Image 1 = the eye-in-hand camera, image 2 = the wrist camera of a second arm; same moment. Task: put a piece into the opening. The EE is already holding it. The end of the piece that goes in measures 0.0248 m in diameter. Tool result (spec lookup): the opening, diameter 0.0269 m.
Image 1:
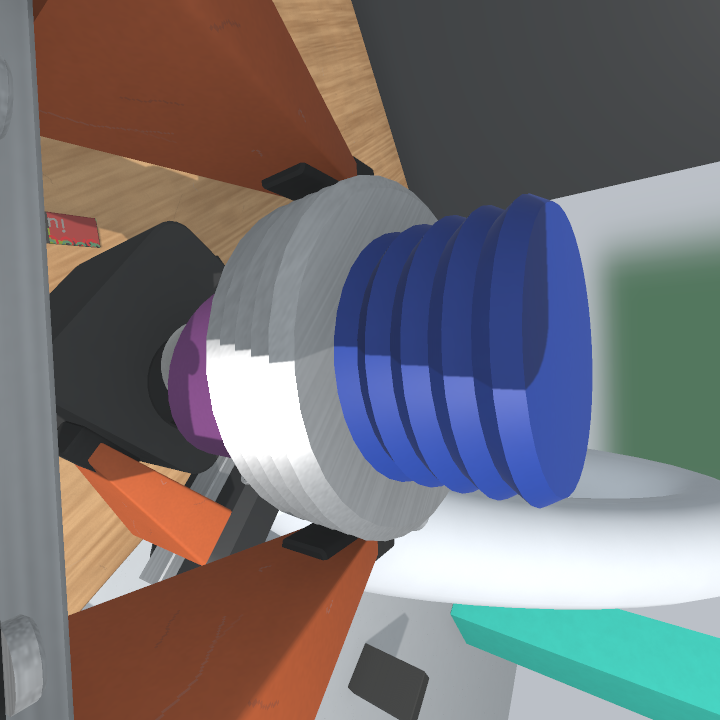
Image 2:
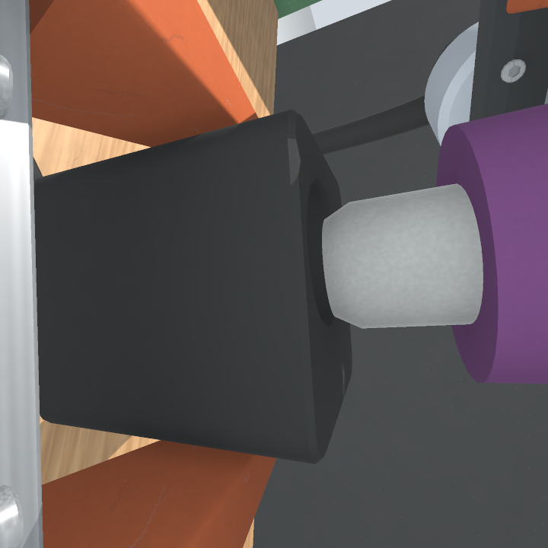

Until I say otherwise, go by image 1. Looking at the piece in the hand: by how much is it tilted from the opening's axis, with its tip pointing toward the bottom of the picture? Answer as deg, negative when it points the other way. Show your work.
Tip at (198, 366)
50 mm back along its center line: (329, 360)
If it were straight, that would be at (336, 357)
The difference has a component of 2.3 px toward the bottom of the picture
At about 5.03 px/mm, that's 2.3 / 5.03 = 0.5 mm
Its tail end leans asin(0.5 / 50) = 1° that way, so its tip points toward the top of the picture
So: -1

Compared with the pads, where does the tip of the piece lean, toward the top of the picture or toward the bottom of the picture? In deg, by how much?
1° up

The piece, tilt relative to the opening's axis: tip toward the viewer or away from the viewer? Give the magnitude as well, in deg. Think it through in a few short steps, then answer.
Tip at (198, 366)
50 mm back along its center line: (329, 360)
If it were straight, that would be at (336, 357)
The difference has a component of 6.5 px toward the viewer
At about 3.29 px/mm, that's 6.5 / 3.29 = 2.0 mm
Its tail end leans asin(2.0 / 50) = 2° that way, so its tip points away from the viewer
So: 2° away

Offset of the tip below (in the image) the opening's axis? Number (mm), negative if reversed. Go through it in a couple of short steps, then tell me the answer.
Tip at (198, 366), opening at (200, 380)
Gap along the axis ≈ 0.6 mm
Pushed straight in, it lands at (197, 366)
Its miss has a component of 14.6 px toward the top of the picture
Scale that way ≈ 3.59 px/mm
Offset = 14.6 / 3.59 = 4.1 mm
So: -4.1
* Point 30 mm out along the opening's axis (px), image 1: (271, 379)
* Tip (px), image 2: (331, 267)
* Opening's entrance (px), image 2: (325, 252)
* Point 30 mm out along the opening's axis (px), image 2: (510, 235)
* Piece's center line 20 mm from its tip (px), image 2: (441, 256)
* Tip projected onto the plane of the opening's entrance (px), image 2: (328, 267)
